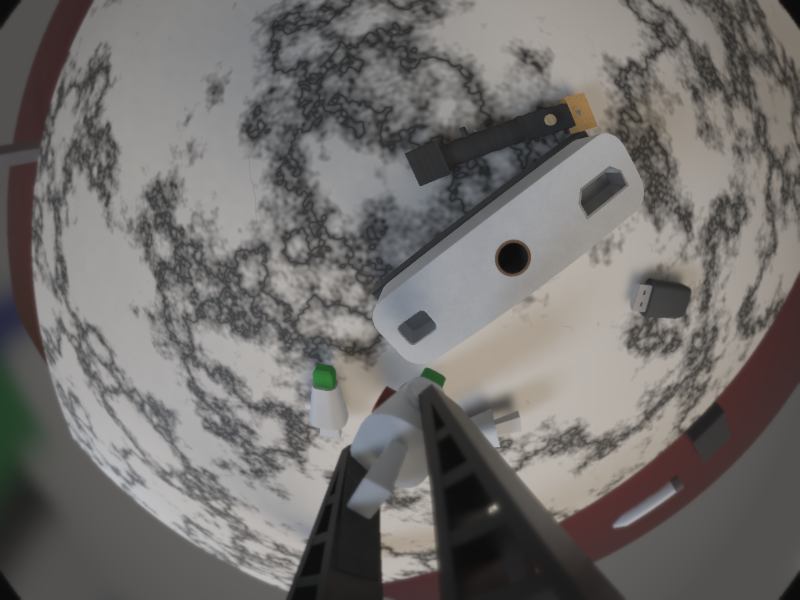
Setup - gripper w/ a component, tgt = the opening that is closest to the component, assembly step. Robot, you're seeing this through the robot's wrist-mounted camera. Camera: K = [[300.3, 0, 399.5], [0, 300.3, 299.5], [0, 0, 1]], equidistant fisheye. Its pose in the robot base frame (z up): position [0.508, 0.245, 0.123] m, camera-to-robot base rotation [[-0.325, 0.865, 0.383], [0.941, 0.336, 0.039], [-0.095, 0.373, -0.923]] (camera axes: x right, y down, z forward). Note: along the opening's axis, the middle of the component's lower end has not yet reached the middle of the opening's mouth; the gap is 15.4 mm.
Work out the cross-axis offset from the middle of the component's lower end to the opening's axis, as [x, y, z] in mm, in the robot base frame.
[-8.0, -8.2, 0.0]
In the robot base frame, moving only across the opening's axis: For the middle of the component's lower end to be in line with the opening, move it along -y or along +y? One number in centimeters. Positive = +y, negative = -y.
-0.82
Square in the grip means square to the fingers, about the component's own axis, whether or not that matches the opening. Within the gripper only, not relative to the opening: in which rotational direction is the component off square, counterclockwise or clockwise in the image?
Counterclockwise
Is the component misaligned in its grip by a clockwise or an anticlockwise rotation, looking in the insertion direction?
Anticlockwise
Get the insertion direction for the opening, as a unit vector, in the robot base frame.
[0.00, 0.00, -1.00]
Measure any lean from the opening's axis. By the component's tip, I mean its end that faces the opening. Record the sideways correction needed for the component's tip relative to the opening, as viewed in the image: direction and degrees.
Left, 13.5°
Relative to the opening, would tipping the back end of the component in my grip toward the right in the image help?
Yes
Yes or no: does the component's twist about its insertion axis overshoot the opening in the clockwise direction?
No
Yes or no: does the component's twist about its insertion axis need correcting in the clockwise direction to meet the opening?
Yes
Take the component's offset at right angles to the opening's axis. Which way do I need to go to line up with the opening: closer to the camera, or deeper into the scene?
Closer to the camera.
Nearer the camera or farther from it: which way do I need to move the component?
Nearer the camera.
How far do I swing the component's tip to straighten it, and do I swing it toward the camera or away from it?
6.8°, toward the camera
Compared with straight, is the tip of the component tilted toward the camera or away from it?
The tip is tilted 6.8° away from the camera.
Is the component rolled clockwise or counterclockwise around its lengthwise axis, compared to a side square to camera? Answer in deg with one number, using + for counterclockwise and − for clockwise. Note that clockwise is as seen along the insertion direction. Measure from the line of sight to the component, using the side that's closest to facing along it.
-3.1
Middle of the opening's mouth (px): (417, 327)
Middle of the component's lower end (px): (430, 380)
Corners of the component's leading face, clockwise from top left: (428, 367), (444, 375), (433, 393), (418, 385)
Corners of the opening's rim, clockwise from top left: (396, 328), (422, 308), (438, 327), (412, 345)
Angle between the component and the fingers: 21.6°
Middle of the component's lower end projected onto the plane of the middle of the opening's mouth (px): (431, 354)
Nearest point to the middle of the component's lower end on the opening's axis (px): (415, 352)
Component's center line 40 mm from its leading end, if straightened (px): (427, 493)
